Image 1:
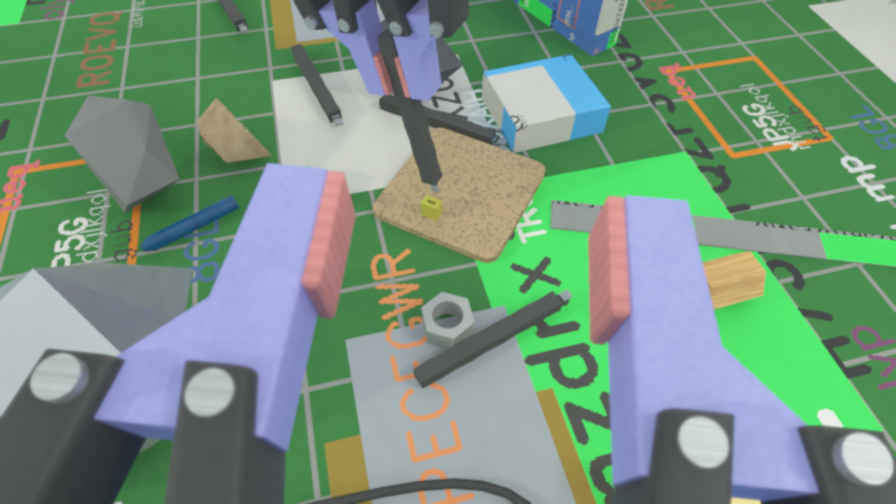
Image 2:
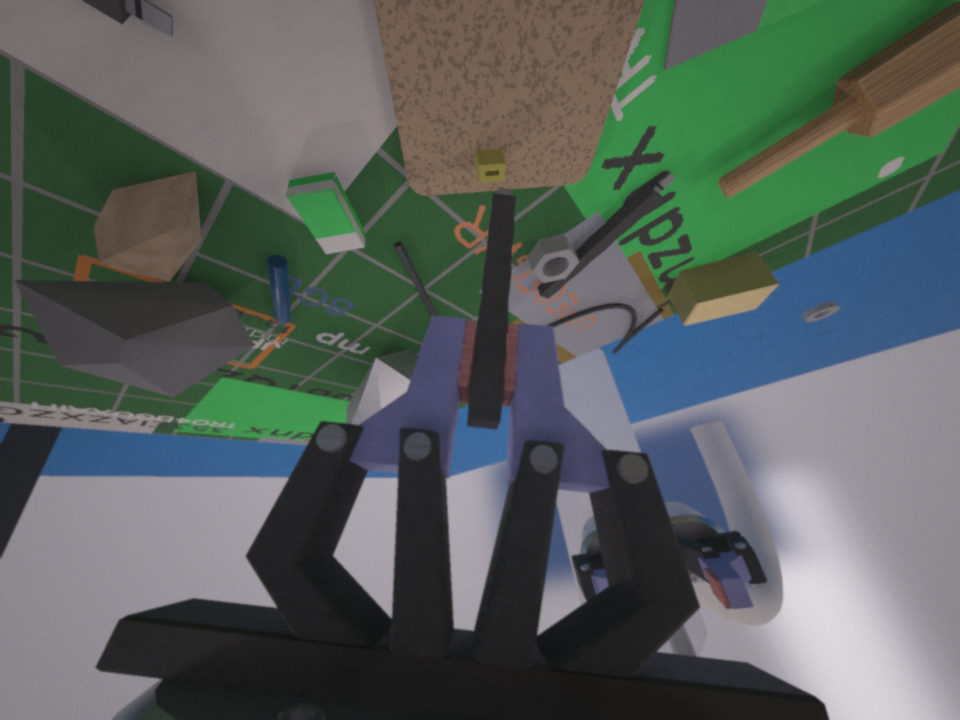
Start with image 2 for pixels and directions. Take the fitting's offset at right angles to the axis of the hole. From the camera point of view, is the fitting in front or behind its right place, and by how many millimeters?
Behind, 0.8 mm

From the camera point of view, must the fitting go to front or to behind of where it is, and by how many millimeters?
To front, 0.8 mm

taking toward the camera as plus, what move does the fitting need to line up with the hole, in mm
+0.8 mm

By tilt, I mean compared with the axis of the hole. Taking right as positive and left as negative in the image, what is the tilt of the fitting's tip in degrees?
13°

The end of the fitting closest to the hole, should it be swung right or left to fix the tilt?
It should be swung left.

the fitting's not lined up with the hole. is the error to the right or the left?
to the right

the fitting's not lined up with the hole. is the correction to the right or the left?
to the left

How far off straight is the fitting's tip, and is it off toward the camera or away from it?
4°, away from the camera
